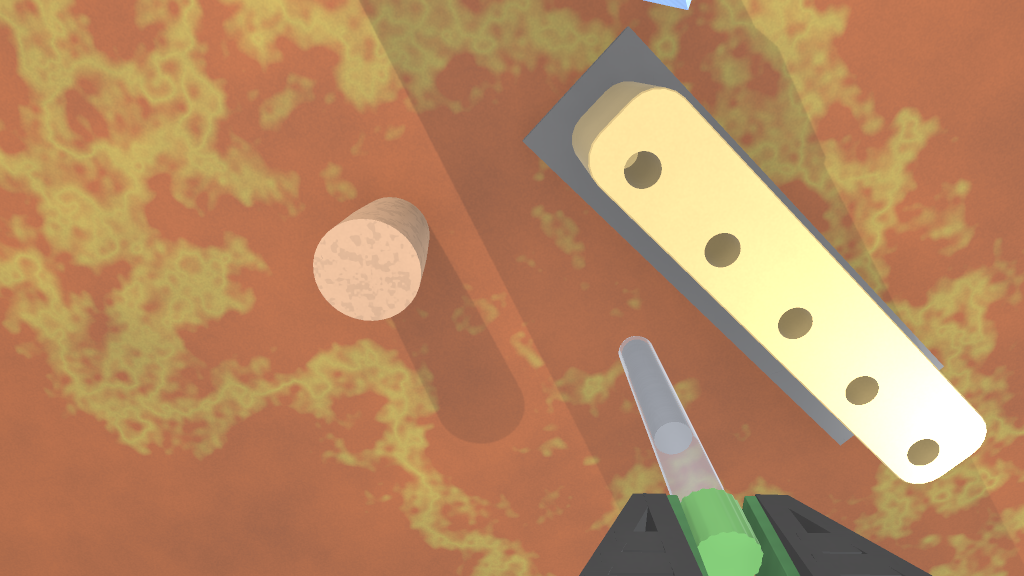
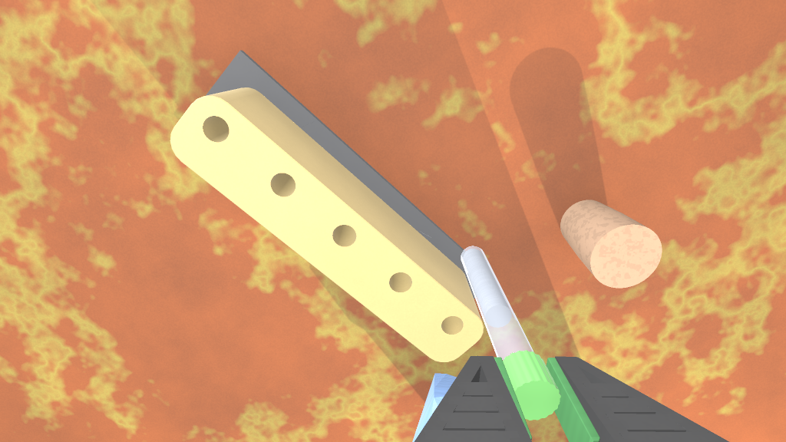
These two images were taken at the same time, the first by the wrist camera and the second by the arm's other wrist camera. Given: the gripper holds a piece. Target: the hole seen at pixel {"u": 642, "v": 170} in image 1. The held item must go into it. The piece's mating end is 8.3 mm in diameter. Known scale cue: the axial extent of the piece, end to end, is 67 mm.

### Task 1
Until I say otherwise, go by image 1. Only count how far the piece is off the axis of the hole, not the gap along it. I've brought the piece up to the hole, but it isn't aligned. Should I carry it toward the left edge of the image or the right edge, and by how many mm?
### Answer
The right edge, 2.3 mm
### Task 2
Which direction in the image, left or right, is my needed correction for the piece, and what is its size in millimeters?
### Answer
Right, 2.3 mm
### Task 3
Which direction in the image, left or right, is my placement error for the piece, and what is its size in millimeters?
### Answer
Left, 2.3 mm
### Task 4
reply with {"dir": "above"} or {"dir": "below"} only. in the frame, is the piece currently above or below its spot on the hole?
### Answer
{"dir": "below"}
